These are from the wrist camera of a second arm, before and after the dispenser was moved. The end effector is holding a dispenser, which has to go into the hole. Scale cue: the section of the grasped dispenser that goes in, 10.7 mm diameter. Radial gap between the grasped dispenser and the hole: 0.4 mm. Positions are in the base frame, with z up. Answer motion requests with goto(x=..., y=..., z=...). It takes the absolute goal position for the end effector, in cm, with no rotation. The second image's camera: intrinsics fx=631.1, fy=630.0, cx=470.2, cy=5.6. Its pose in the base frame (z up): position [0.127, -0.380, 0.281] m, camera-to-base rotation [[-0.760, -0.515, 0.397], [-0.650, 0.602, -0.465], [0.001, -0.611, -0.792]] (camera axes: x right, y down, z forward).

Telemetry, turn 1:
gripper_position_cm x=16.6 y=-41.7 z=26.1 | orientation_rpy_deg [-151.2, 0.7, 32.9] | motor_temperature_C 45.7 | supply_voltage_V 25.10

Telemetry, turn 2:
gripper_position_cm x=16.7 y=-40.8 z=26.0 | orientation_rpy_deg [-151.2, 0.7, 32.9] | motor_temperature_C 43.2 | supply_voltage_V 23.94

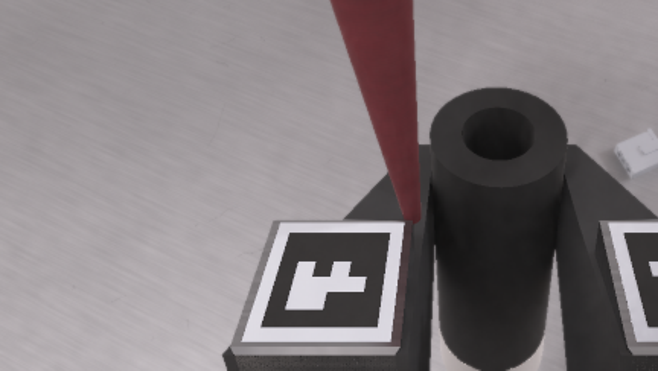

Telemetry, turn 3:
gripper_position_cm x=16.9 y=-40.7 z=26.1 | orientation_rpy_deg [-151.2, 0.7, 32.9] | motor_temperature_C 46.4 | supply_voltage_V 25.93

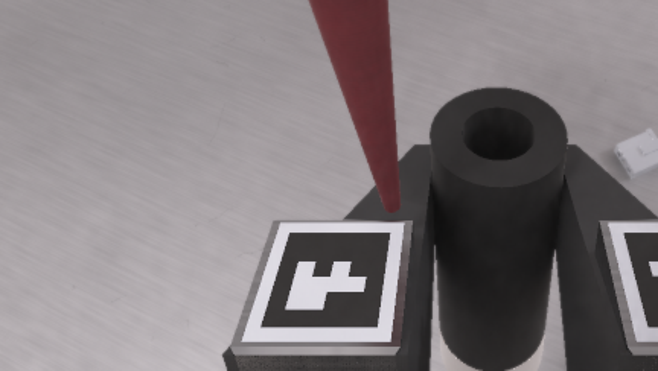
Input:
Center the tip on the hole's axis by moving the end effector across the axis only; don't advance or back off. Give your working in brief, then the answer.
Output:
Now at x=16.9 y=-40.7 z=26.1
Move by x=0.0 y=-2.2 z=-0.6
x: 16.9 + 0.0 = 16.9
y: -40.7 - 2.2 = -42.9
z: 26.1 - 0.6 = 25.5
=> goto(x=16.9, y=-42.9, z=25.5)
